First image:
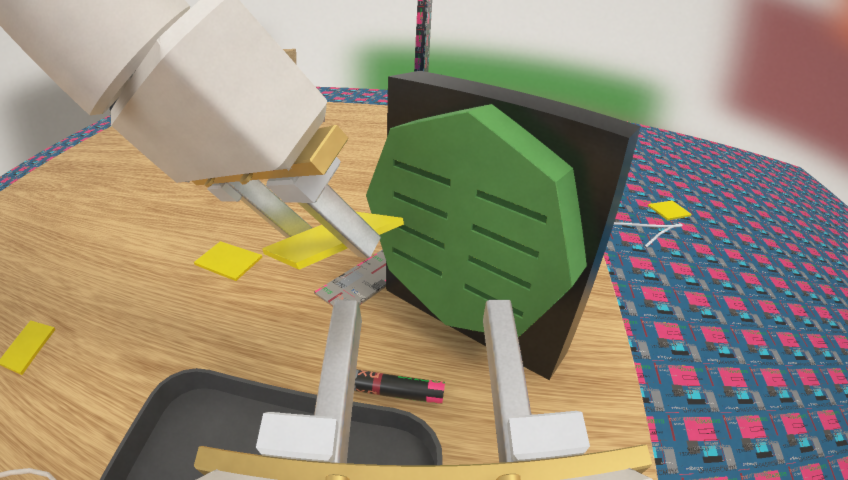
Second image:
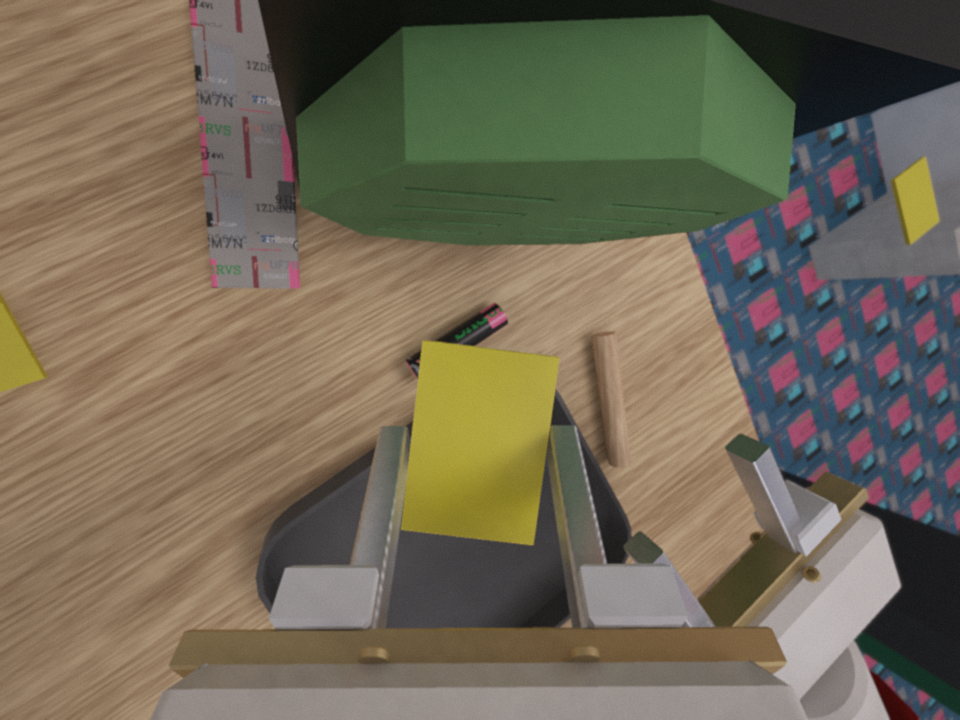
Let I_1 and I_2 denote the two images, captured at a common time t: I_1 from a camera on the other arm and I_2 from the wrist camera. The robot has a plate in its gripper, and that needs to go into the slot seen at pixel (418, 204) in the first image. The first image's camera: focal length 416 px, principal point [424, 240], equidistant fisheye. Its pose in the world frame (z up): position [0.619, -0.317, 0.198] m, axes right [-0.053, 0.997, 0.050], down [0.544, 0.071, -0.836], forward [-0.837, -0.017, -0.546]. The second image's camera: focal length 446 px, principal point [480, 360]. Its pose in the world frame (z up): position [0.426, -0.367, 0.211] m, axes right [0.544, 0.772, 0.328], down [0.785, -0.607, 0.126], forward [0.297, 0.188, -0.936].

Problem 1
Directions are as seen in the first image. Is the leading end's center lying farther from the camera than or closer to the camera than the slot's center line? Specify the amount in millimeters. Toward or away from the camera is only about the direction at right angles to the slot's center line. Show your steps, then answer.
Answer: The first image: leading end at [378, 217], slot at [418, 204]
The second image: leading end at [491, 348], slot at [461, 211]
Let g be the gap along the axis, d the offset away from the first image's camera, and s the offset downward in the first image
s ≈ -4.1 mm
In the first image it looks 18.4 mm out along the axis: 0.71 g + 0.7 d + 0.01 s = 18.4
In the second image it looks 7.4 mm across the axis (right is positive): -0.91 d + 0.41 s = 7.4
Solving: g = 35.8 mm, d = -10.0 mm
=> 10.0 mm closer
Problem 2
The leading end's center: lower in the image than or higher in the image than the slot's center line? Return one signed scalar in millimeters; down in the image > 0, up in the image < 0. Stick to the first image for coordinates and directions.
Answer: -4.1
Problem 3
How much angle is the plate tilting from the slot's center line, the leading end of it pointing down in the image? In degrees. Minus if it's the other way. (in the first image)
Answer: +6
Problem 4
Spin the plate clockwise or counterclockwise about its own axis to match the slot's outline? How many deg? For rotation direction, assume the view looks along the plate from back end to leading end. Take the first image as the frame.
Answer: 19 degrees clockwise
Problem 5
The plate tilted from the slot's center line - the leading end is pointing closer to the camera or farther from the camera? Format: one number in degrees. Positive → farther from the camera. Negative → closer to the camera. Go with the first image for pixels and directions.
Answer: -6
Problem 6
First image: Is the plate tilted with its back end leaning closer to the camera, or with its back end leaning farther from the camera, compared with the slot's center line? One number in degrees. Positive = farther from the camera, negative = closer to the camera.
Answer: +6
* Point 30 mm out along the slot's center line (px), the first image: [379, 227]
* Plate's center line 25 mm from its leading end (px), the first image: [331, 236]
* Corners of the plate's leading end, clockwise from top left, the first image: [356, 211], [402, 217], [404, 224], [357, 216]
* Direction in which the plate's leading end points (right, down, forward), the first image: [0.72, -0.34, 0.61]
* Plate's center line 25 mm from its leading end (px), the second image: [479, 443]
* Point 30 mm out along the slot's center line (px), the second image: [462, 325]
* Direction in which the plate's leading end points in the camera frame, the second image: [0.12, -0.99, -0.08]
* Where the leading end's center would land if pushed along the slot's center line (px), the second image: [491, 205]
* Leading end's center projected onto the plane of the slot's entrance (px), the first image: [427, 191]
